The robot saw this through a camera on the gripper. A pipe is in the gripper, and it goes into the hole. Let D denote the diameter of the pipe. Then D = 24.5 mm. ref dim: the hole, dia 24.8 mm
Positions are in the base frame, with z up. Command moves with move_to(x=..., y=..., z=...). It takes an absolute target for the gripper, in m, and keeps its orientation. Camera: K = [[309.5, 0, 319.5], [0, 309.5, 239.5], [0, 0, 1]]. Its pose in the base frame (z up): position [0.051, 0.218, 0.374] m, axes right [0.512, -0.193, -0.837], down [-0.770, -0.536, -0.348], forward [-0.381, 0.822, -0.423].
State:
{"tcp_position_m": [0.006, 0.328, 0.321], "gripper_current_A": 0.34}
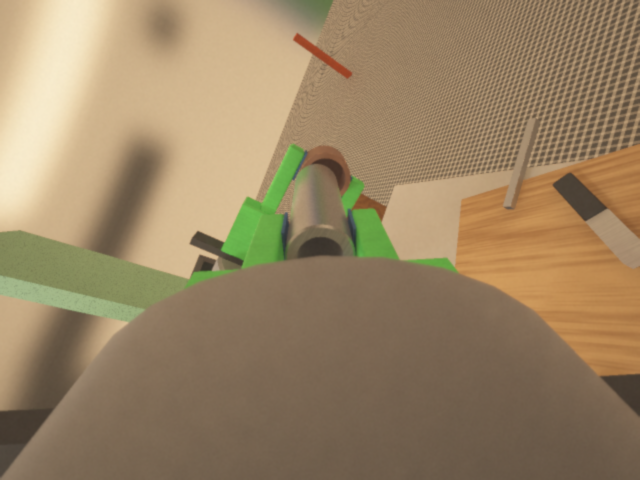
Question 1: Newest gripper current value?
0.34 A

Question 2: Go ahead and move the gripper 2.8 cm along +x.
move_to(x=0.034, y=0.328, z=0.321)

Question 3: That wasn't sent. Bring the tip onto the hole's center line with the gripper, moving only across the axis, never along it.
move_to(x=0.010, y=0.327, z=0.317)
